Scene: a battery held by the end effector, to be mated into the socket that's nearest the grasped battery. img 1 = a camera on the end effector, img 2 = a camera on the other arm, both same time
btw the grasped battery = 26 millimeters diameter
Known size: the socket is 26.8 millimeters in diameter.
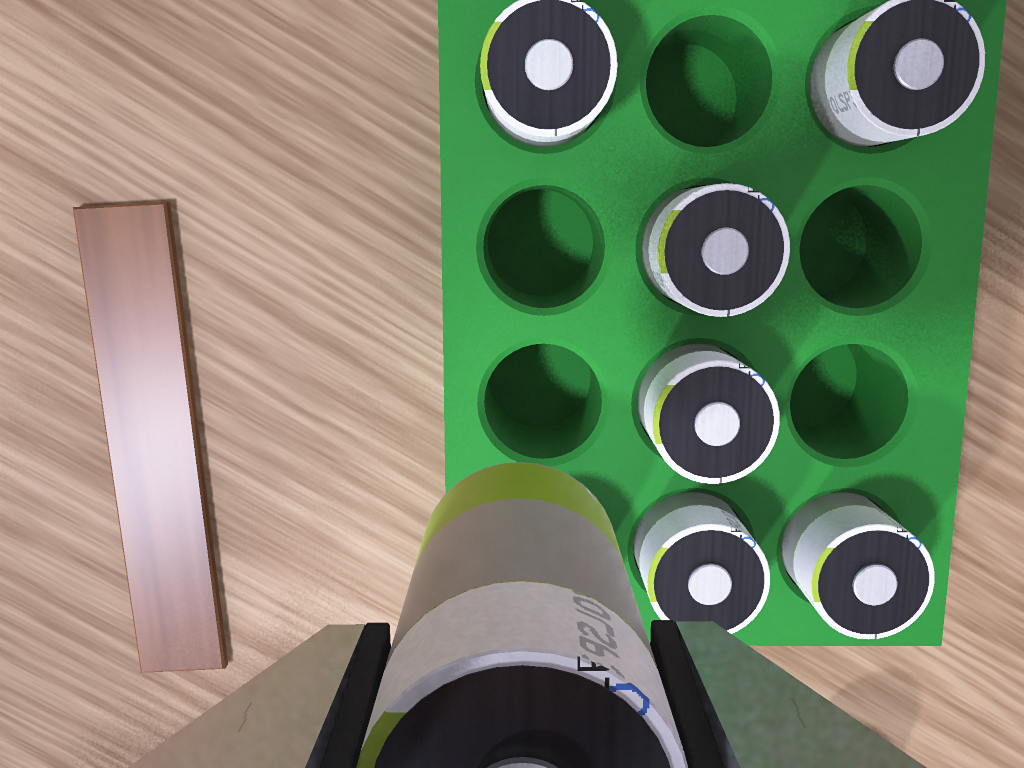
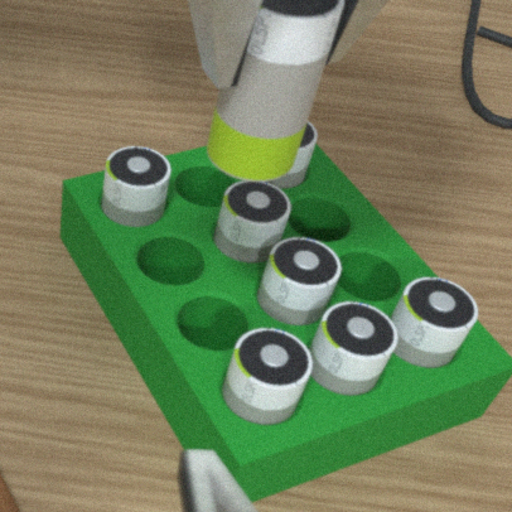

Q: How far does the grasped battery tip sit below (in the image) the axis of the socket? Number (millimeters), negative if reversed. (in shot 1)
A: 3.1
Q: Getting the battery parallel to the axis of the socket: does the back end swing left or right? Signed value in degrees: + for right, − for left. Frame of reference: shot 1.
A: 0
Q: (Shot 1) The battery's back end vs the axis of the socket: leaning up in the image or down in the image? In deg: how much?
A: 0°
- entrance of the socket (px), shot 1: [543, 403]
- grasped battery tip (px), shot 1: [519, 555]
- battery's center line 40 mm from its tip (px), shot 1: [521, 731]
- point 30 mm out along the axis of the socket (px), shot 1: [548, 437]
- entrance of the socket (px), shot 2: [213, 320]
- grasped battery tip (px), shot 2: [250, 153]
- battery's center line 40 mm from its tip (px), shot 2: [282, 28]
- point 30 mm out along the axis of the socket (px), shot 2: [229, 262]
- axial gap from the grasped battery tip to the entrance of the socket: 80.3 mm
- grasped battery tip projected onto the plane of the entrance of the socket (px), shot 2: [204, 330]
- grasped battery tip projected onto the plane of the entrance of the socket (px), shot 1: [517, 416]
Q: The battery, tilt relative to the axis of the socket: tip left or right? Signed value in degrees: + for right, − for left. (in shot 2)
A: 0
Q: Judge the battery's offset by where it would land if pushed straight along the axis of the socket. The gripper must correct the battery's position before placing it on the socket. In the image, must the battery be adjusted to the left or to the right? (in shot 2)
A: To the right
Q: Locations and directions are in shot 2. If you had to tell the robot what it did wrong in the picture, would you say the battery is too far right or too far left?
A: I'd say it's too far left.
